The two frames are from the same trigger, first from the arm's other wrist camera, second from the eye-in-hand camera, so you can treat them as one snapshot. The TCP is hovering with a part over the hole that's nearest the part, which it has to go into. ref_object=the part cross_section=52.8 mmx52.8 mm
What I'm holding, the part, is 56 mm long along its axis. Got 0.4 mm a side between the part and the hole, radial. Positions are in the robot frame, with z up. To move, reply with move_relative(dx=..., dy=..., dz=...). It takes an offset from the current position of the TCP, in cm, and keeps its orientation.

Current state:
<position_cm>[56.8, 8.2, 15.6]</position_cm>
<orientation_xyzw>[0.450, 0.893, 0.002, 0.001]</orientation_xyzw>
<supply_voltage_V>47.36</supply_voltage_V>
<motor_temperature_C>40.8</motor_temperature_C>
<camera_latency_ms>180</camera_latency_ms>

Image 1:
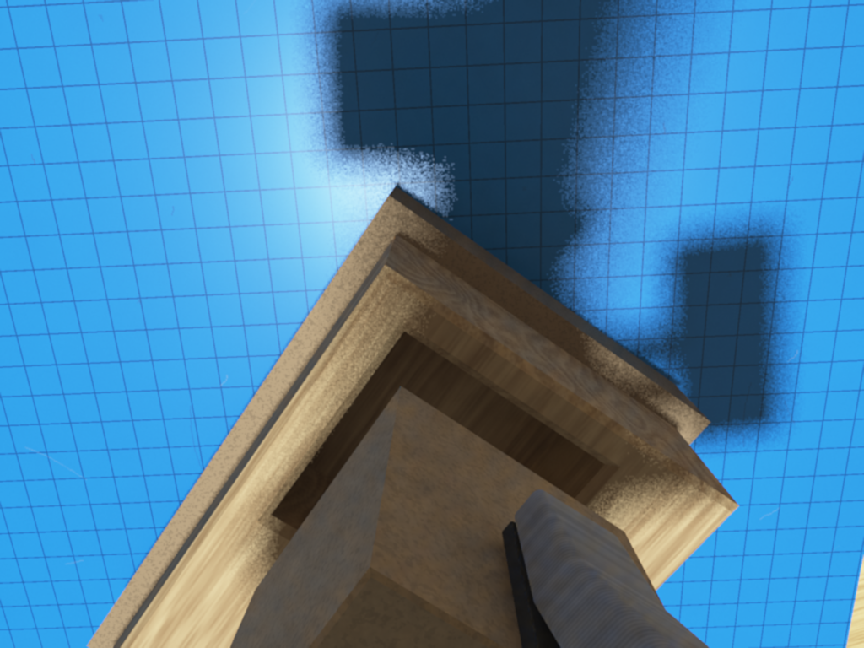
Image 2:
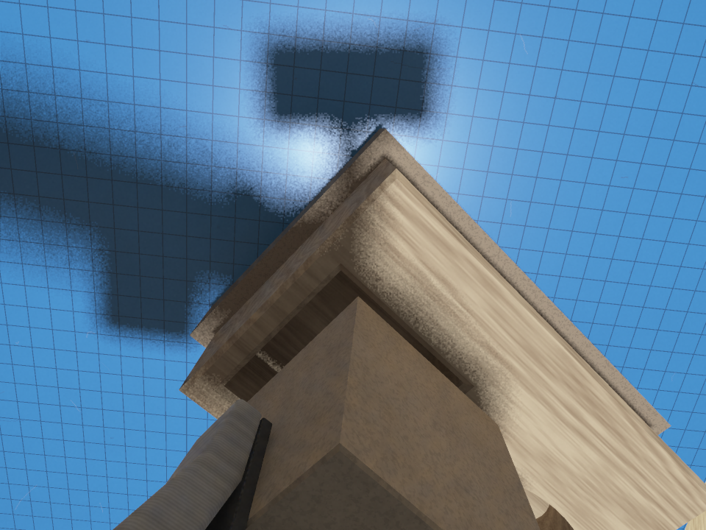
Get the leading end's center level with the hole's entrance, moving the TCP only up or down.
move_relative(dx=0.0, dy=0.0, dz=-1.5)
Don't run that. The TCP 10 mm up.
move_relative(dx=0.0, dy=0.0, dz=1.0)
